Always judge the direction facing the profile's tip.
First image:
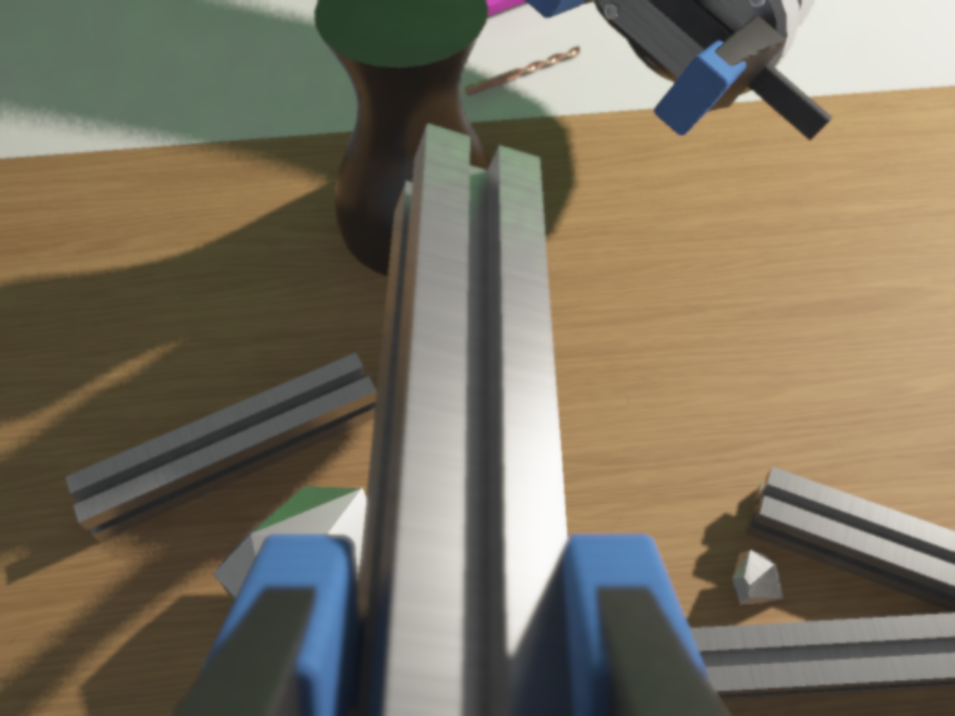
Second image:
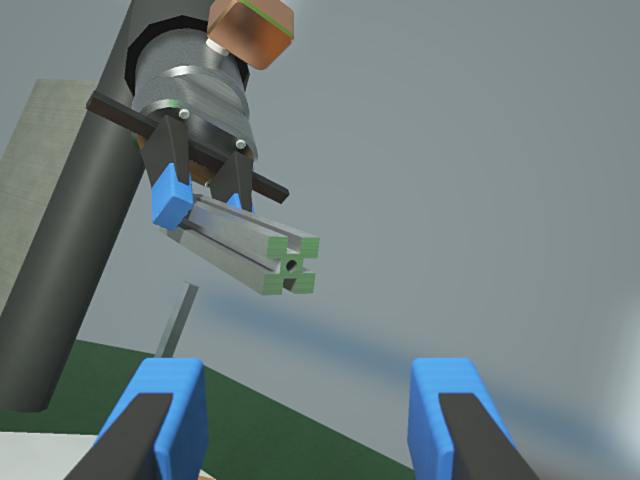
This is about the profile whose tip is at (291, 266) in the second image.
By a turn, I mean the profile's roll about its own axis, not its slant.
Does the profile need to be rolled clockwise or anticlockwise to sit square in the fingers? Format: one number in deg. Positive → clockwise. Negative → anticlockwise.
20
